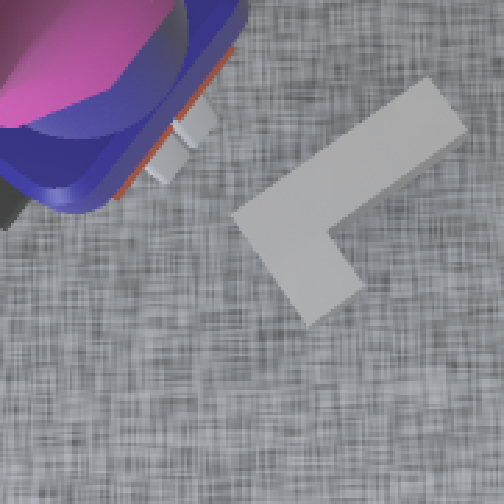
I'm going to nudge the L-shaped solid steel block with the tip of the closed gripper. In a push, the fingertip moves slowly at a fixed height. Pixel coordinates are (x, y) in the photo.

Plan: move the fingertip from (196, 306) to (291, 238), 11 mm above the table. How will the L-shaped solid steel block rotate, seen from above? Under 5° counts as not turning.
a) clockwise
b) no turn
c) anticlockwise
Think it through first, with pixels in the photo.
In the photo, it goes mostly right.
The center of mass is at (343, 200).
The push's line passes through the center of mass.
Pushing right, through the center of mass, slides it with almost no turn.
Answer: b
